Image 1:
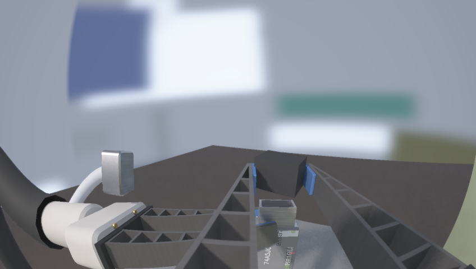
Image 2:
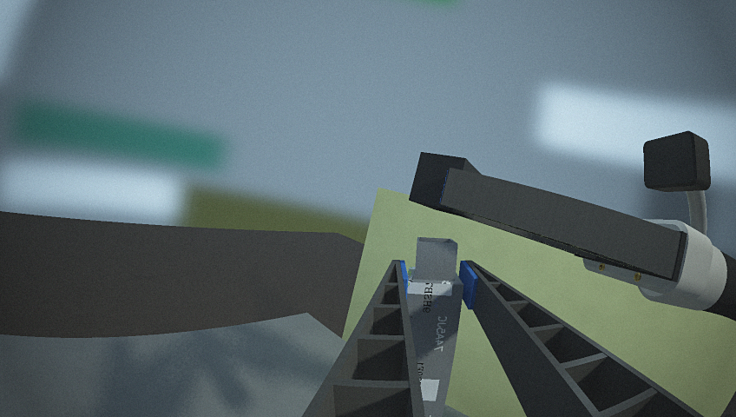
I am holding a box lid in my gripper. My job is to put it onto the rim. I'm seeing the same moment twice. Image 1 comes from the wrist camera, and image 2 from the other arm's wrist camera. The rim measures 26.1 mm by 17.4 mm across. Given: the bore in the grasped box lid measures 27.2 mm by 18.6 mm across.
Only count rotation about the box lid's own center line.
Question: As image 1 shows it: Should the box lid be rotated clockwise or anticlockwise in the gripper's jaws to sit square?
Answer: Anticlockwise
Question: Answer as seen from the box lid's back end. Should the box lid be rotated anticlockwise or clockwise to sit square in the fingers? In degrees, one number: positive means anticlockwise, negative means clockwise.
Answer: 31
